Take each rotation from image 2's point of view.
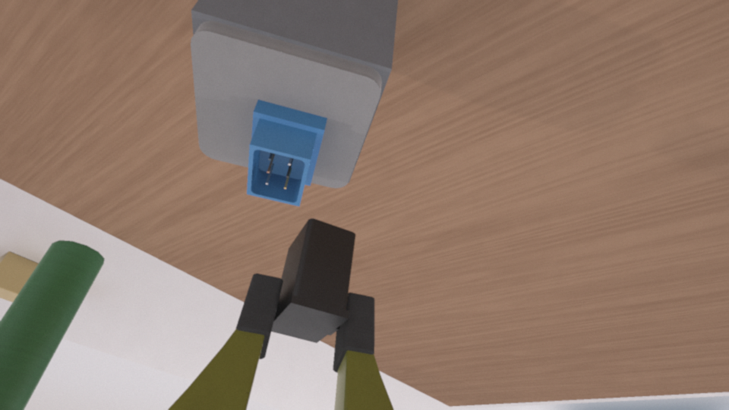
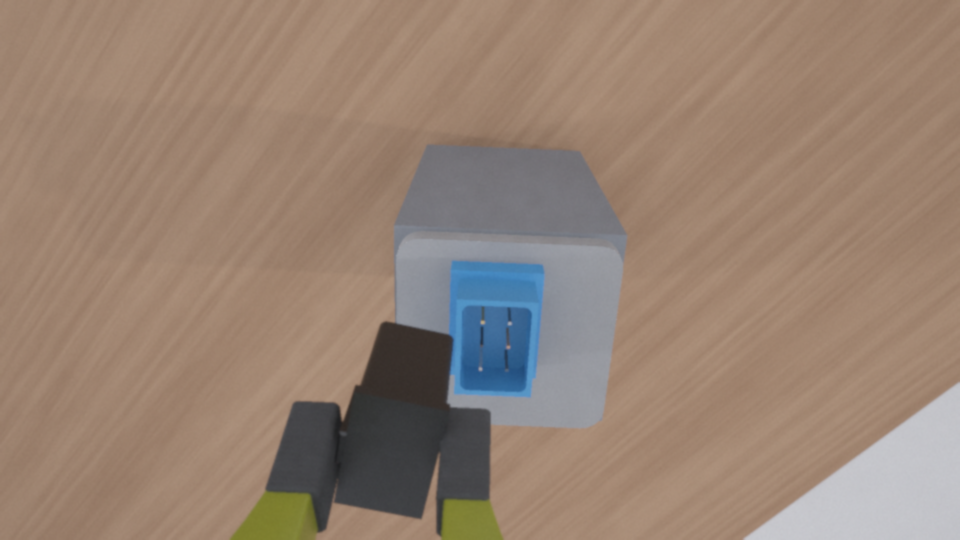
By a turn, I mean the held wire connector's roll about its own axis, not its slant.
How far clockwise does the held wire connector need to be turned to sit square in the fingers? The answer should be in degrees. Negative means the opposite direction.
-11
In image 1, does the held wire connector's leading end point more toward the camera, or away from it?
away
